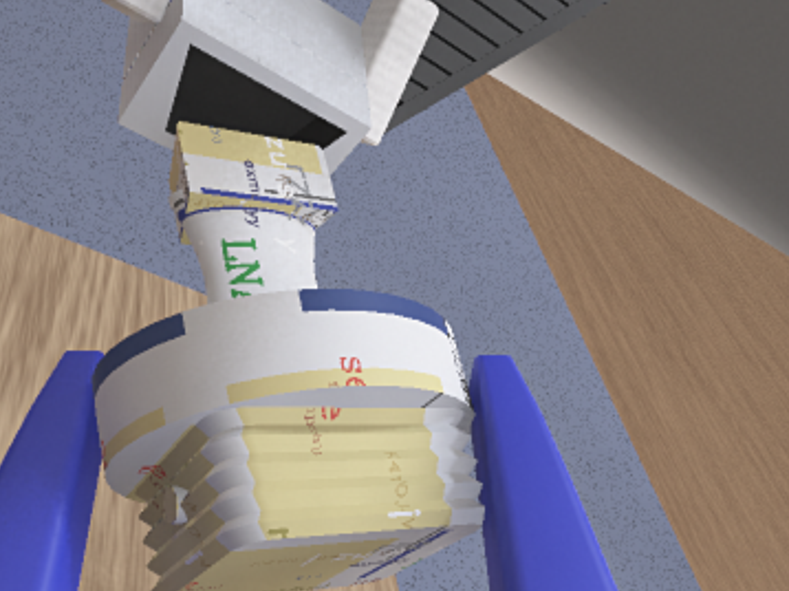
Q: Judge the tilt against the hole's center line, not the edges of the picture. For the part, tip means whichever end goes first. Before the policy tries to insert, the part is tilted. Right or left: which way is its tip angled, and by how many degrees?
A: Left, 10.5 degrees
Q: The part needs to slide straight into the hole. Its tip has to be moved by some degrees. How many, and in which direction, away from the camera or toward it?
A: 13.1 degrees, away from the camera.
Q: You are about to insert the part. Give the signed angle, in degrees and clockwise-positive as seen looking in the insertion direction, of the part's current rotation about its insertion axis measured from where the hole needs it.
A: -8.2°
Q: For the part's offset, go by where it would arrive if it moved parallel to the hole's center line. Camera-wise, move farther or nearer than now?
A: Nearer
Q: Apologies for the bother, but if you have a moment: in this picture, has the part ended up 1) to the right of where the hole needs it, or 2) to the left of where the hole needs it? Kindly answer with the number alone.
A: 2
